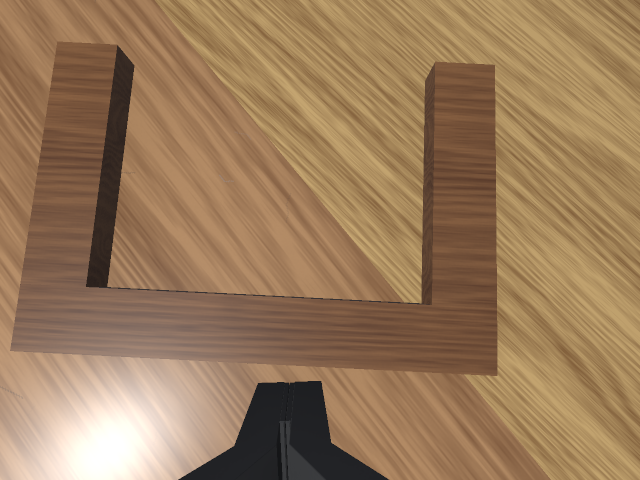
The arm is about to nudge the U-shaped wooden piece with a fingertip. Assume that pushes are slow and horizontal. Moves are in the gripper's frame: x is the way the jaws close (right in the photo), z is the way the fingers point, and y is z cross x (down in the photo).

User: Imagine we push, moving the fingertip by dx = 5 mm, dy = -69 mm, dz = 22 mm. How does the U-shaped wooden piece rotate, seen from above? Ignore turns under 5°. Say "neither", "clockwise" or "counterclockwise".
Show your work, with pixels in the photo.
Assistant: The push goes from (290, 410) to (300, 204).
In the photo, it goes mostly up.
The center of mass is at (265, 245).
The push's line passes right of the center of mass.
Pushing up, right of the center of mass, turns it counterclockwise.
Answer: counterclockwise
